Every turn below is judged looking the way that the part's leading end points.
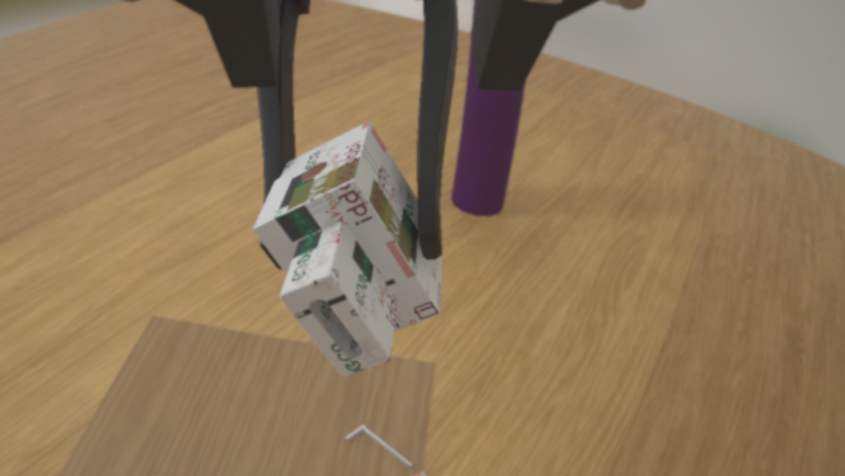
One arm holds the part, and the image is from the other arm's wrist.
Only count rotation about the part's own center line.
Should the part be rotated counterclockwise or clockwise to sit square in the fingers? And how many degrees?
Counterclockwise, 21 deg
